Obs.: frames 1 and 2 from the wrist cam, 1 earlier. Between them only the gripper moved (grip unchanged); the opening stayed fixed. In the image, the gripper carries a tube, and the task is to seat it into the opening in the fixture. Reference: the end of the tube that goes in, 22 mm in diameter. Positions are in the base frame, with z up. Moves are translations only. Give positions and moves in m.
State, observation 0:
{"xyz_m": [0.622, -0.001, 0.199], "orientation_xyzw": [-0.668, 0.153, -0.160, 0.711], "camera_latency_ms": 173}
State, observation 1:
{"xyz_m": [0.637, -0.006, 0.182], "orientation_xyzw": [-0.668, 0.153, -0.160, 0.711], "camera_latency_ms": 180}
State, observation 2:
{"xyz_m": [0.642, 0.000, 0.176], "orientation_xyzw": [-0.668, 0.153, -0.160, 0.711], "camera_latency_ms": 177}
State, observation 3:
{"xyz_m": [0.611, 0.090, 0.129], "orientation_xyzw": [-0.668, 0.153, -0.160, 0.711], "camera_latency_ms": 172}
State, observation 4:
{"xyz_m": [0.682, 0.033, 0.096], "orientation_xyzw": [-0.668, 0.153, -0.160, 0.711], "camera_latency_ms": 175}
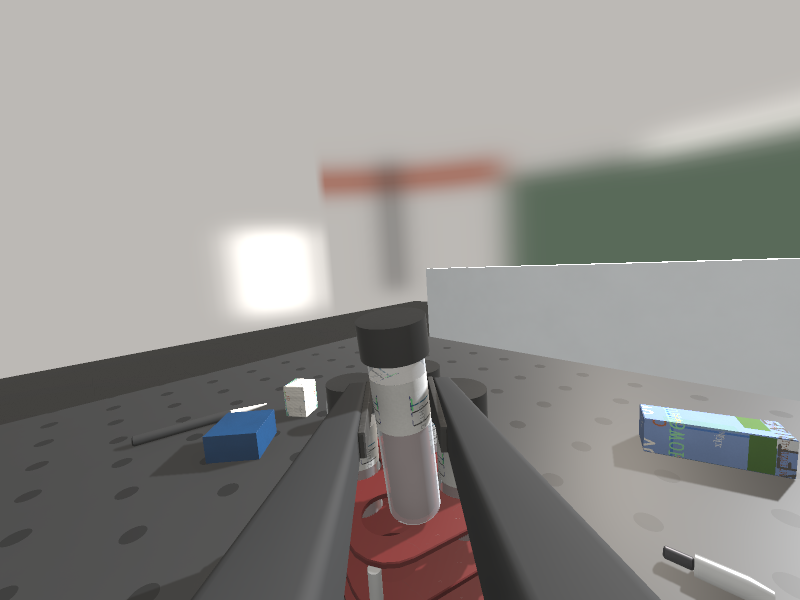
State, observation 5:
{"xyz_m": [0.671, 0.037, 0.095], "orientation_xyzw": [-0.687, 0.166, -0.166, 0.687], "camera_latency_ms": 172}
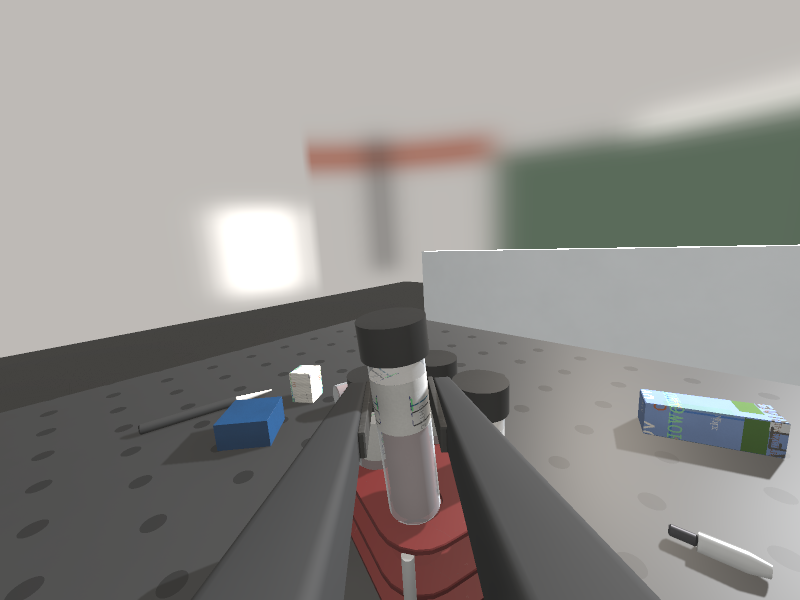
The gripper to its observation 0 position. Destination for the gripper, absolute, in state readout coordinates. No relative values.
[0.622, -0.001, 0.199]

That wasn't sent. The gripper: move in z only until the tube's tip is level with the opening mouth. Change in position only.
[0.000, 0.000, -0.003]
